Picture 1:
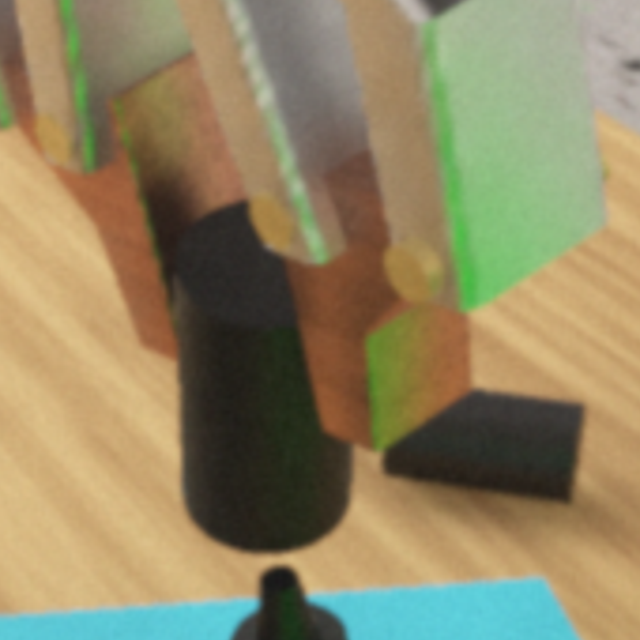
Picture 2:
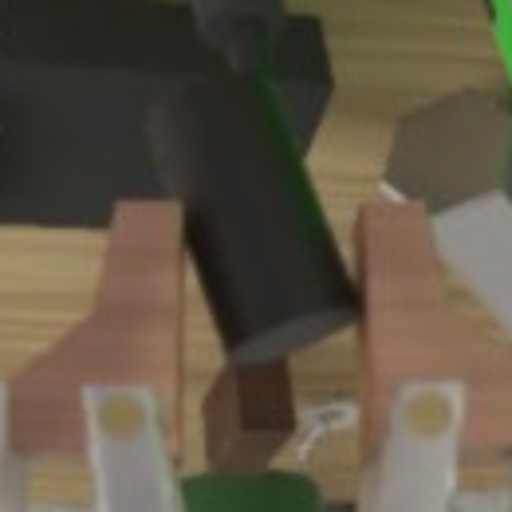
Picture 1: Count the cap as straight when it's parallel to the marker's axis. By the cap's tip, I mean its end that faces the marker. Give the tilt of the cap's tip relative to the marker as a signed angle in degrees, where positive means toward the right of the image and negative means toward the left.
-6°

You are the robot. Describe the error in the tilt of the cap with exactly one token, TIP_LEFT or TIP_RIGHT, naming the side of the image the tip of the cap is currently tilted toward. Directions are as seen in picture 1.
TIP_LEFT

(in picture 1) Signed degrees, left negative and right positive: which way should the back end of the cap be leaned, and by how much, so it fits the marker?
-6°

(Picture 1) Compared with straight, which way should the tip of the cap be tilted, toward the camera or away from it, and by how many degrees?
Toward the camera, 8°

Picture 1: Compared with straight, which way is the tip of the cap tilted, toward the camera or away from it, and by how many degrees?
Away from the camera, 8°

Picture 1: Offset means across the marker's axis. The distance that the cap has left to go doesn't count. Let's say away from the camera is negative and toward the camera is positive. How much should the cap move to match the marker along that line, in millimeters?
+7 mm

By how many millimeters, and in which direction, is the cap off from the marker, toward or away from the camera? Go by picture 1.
7 mm away from the camera

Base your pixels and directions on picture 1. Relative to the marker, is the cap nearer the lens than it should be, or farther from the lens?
Farther
